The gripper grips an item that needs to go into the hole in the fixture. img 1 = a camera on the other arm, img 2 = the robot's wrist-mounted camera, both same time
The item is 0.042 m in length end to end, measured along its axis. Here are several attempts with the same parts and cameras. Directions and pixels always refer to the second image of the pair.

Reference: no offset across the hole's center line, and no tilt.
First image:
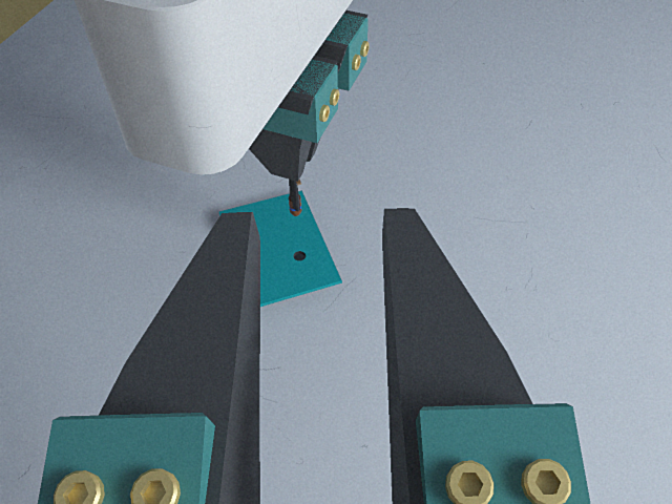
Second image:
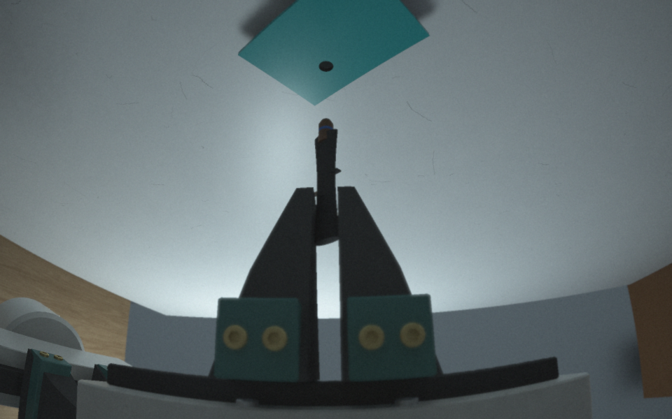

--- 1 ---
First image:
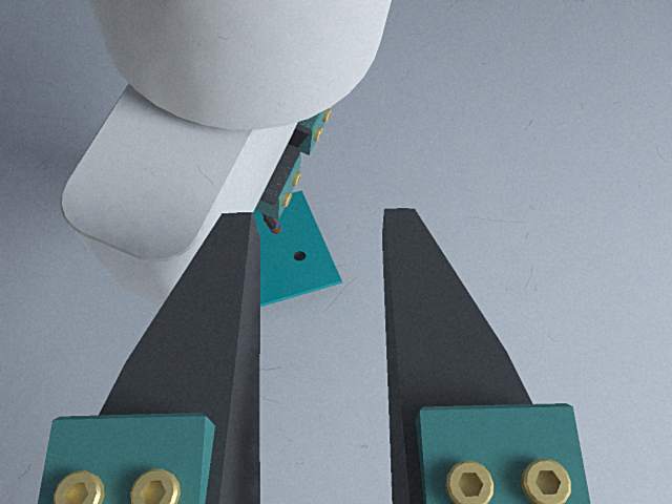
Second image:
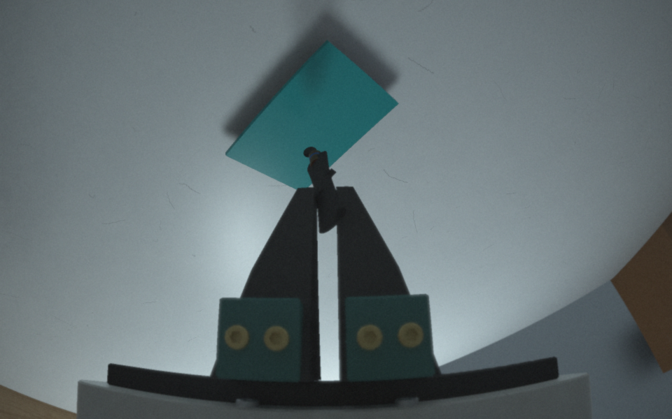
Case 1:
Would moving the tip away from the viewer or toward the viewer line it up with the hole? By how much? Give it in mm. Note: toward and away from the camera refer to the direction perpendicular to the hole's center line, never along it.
9.4 mm away

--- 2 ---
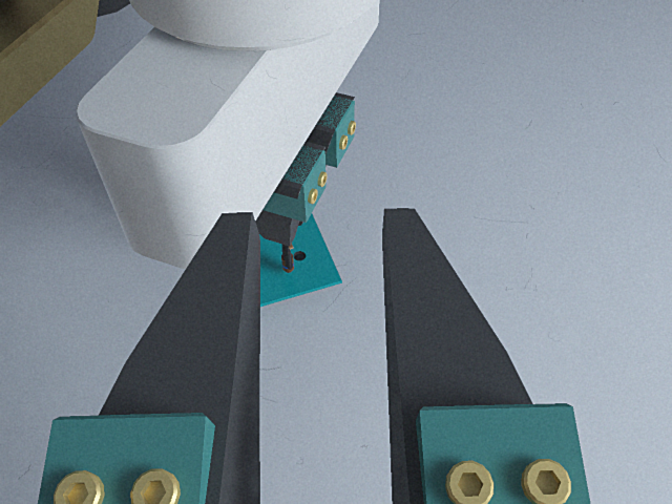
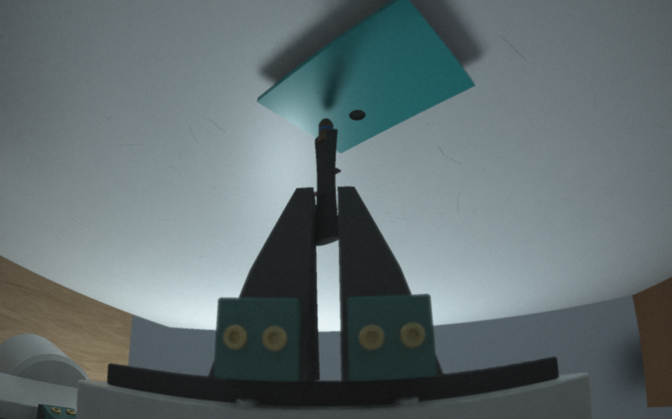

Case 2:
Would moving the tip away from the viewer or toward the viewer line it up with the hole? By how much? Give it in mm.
0.5 mm away

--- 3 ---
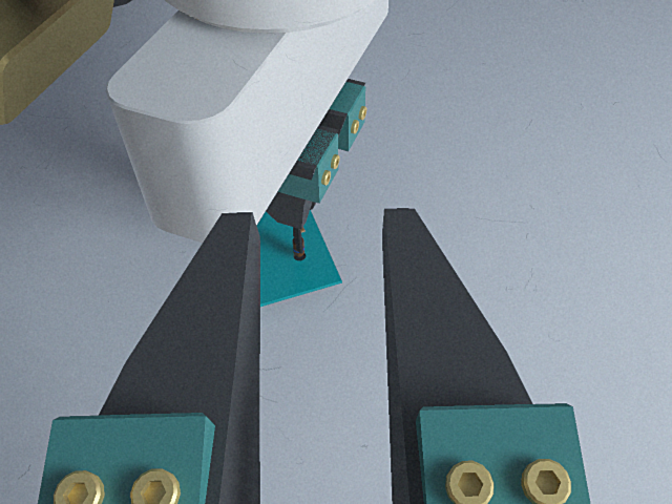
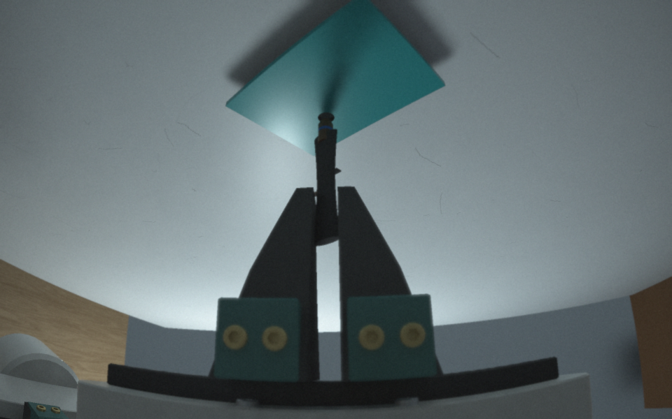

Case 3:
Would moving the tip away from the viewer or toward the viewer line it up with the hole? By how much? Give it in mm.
0.0 mm
